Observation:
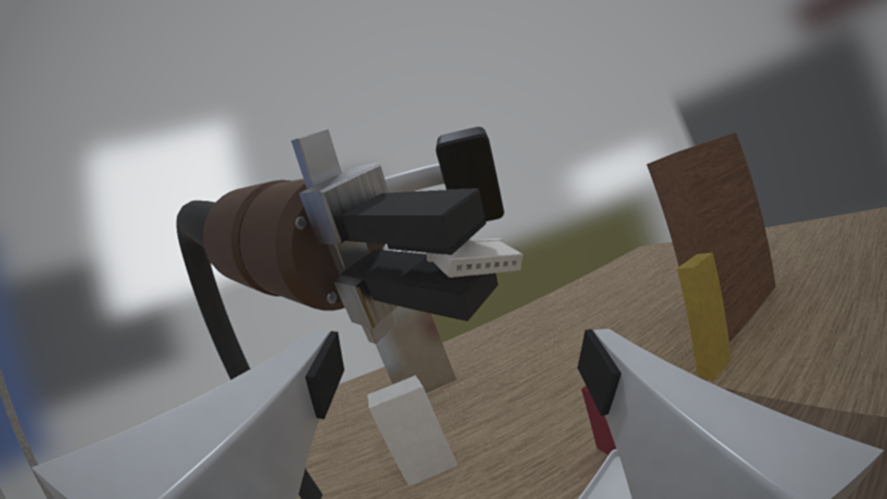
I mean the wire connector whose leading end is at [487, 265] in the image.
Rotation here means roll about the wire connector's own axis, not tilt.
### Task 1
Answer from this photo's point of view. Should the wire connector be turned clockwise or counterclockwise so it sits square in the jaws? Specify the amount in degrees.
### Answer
Counterclockwise, 19°

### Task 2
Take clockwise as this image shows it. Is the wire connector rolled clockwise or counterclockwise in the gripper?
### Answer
Clockwise

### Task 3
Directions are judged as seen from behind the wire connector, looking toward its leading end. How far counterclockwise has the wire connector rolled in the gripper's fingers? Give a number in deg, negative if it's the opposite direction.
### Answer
19
